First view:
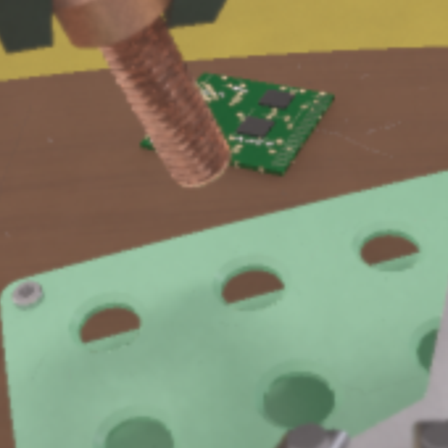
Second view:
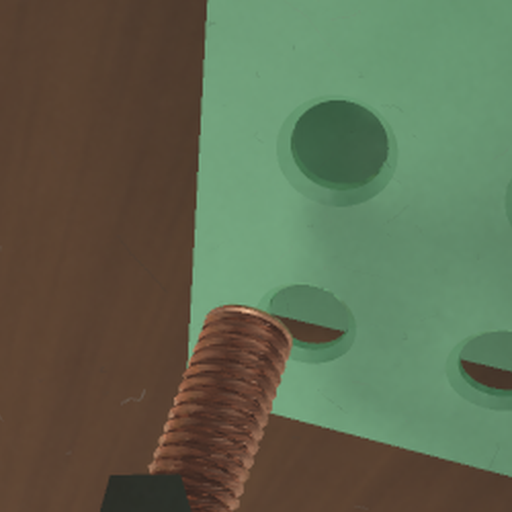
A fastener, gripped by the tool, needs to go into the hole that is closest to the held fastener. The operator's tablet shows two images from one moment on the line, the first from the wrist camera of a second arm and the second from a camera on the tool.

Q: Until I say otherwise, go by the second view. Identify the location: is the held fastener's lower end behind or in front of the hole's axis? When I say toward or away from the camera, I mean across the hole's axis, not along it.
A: behind
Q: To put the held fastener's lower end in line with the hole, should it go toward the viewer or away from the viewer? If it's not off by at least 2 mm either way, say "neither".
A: toward
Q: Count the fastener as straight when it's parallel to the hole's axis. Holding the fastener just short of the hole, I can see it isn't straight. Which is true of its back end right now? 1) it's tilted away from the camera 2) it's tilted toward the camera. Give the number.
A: 1
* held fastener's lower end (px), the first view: (202, 166)
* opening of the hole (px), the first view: (251, 281)
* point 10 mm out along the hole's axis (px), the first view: (246, 239)
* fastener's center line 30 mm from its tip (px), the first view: (119, 11)
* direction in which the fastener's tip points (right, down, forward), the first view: [0.23, 0.60, 0.77]
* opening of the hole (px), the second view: (335, 153)
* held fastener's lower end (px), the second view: (249, 329)
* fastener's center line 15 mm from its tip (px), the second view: (205, 453)
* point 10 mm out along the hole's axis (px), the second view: (312, 205)
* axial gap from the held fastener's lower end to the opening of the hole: 26 mm
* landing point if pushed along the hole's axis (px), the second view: (313, 188)
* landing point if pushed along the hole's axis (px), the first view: (221, 282)
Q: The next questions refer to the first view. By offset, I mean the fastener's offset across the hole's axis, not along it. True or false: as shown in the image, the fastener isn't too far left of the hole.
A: False
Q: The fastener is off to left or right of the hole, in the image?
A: Left
